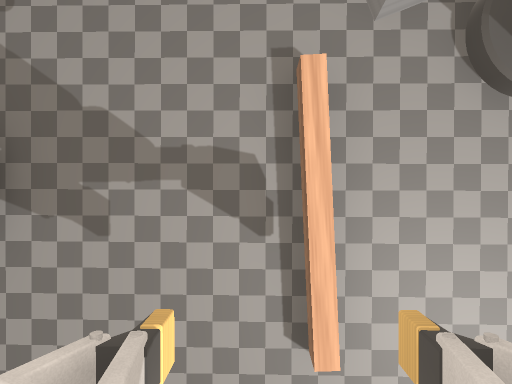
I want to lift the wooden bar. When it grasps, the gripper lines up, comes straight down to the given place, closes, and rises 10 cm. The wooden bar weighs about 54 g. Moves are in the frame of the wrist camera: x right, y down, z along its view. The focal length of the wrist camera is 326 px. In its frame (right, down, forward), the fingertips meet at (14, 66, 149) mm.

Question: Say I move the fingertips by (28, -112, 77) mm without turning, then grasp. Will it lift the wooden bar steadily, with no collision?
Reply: Yes

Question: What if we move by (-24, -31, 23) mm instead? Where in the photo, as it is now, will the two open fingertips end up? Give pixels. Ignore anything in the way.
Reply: (140, 259) and (333, 259)
